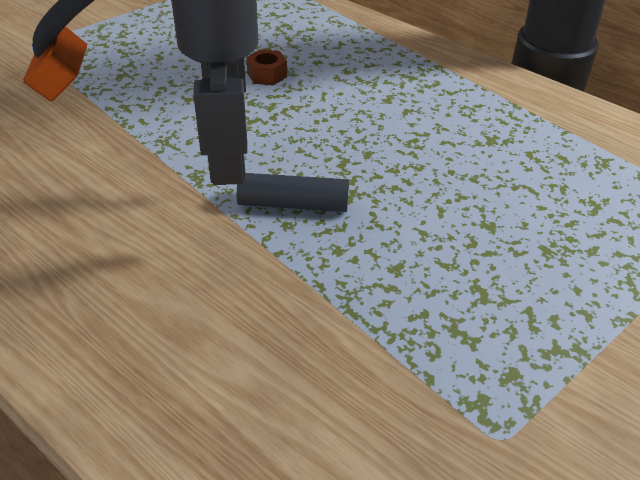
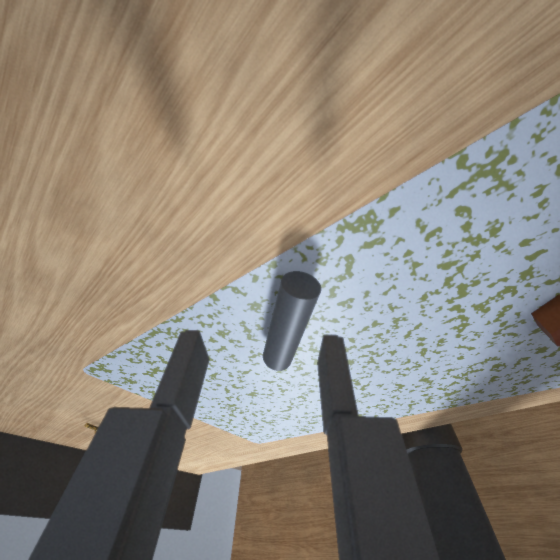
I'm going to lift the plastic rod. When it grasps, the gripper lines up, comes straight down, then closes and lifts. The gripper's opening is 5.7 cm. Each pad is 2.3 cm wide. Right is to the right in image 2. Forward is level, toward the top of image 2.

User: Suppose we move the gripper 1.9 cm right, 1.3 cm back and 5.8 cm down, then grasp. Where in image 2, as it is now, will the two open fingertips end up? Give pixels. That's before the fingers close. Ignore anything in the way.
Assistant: [257, 285] and [337, 288]

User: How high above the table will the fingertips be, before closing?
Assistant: 0.9 cm

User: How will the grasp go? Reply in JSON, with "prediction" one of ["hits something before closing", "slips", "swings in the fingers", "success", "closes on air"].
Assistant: {"prediction": "success"}
